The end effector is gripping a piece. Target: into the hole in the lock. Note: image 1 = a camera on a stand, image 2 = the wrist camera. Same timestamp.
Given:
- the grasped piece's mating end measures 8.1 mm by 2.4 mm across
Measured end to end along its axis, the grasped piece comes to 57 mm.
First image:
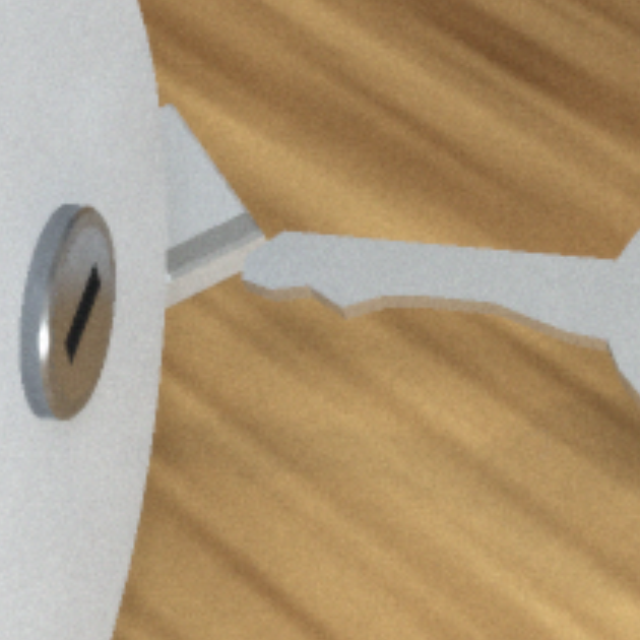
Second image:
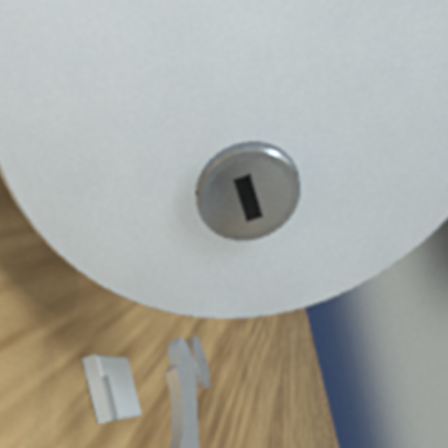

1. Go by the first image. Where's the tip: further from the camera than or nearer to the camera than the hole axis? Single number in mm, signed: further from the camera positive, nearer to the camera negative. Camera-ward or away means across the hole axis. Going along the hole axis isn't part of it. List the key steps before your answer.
The first image: tip at [246, 272], hole at [82, 313]
The second image: tip at [178, 342], hole at [248, 198]
Let g be the gap along the axis, d the offset away from the first image's camera, and s the offset downward in the first image
s ≈ -4.7 mm
In the first image it looks 14.7 mm out along the axis: 0.95 g + 0.32 d = 14.7
In the second image it looks -17.1 mm across the axis (right is positive): -0.69 d - 0.72 s = -17.1
Solving: g = 5.5 mm, d = 29.7 mm
Answer: 29.7
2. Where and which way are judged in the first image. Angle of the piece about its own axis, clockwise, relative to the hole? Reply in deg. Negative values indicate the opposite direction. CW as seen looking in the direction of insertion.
-13
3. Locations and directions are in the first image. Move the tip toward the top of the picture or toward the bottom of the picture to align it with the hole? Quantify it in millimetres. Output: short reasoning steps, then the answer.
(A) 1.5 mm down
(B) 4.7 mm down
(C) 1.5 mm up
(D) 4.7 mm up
Tip at [246, 272], hole at [82, 313]
Gap along the axis ≈ 5.4 mm
Pushed straight in, it lands at [190, 267]
Its miss has a component of 55.1 px toward the top of the picture
Scale that way ≈ 11.63 px/mm
Offset = 55.1 / 11.63 = 4.7 mm
Answer: B
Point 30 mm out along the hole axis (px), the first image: [437, 347]
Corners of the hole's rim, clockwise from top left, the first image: [94, 261], [100, 284], [70, 366], [63, 343]
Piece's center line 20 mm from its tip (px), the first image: [456, 292]
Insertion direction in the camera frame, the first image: [-0.97, -0.04, 0.22]
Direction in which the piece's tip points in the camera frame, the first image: [-0.97, -0.04, 0.22]
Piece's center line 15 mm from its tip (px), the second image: [180, 400]
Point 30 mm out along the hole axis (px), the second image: [265, 321]
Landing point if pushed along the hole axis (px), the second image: [178, 323]
